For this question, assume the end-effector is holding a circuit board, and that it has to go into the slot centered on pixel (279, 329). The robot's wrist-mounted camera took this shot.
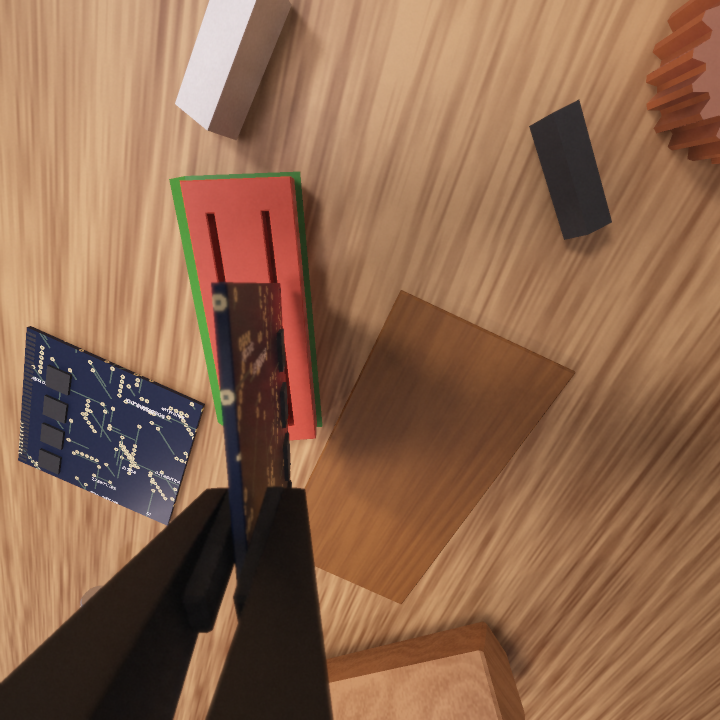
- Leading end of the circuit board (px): [283, 399]
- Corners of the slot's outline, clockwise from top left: [261, 214], [269, 214], [294, 423], [288, 424]
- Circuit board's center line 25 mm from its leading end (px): [276, 430]
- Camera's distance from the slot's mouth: 11.9 cm
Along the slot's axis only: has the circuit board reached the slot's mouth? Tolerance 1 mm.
No
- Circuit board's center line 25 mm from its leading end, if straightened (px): [272, 448]
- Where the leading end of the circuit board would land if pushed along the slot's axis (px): [287, 383]
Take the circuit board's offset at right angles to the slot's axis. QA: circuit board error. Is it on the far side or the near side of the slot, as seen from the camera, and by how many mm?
Far side, 16.4 mm
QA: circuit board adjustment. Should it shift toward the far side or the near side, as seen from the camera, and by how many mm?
Near side, 16.4 mm
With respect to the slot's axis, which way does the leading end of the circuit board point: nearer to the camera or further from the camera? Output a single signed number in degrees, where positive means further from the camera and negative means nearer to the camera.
11
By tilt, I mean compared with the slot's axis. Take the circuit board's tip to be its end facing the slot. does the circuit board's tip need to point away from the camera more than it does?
no
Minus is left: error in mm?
6.9 mm
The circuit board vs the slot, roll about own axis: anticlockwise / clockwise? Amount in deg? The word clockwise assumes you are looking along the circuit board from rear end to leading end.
3° clockwise
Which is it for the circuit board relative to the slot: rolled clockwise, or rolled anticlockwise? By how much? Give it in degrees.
3° clockwise
